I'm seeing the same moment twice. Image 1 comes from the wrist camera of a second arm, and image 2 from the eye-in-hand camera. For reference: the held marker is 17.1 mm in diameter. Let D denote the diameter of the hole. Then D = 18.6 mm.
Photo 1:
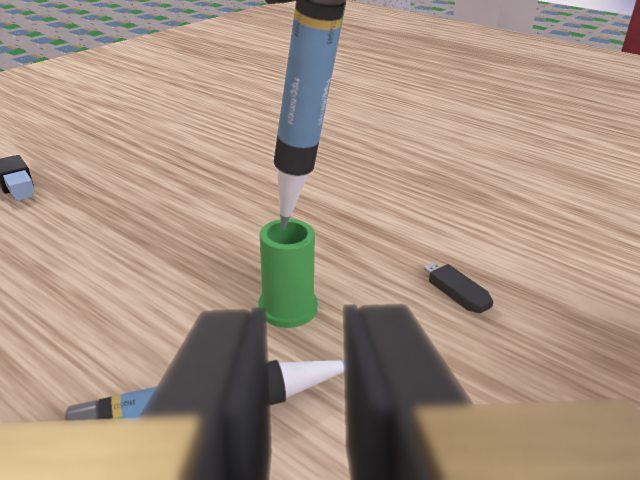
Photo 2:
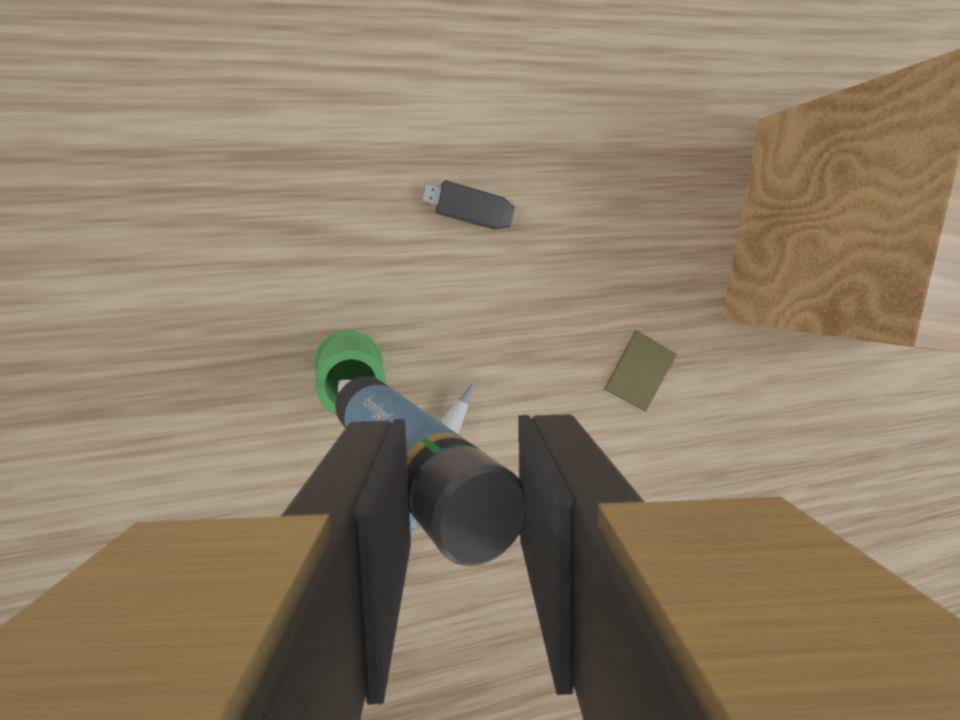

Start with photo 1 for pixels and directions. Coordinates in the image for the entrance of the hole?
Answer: [287, 232]

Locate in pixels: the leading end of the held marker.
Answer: [283, 228]

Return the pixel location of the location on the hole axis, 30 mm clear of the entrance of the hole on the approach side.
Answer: [286, 173]

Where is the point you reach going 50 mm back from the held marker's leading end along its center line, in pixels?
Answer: [298, 133]

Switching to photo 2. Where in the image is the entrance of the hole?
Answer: [351, 384]

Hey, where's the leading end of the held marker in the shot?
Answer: [340, 382]

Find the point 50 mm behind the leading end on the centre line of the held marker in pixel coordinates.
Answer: [377, 416]

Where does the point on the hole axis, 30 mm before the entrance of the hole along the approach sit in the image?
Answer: [353, 405]

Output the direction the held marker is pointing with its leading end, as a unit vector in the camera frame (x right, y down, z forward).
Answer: [-0.43, -0.14, 0.89]

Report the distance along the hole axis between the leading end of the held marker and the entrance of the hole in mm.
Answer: 0.3 mm

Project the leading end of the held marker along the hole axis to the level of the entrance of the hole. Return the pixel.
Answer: [340, 382]

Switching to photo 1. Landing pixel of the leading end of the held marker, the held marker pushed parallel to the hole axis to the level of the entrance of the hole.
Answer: [283, 228]

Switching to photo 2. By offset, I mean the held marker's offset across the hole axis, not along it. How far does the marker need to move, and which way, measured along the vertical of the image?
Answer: 1.0 mm toward the bottom

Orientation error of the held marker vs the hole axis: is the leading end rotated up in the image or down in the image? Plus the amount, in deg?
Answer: down, 1 degree

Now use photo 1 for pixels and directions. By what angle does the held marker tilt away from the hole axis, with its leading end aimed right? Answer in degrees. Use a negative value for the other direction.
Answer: -8

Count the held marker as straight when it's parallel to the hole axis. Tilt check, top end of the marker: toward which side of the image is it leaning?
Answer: Right
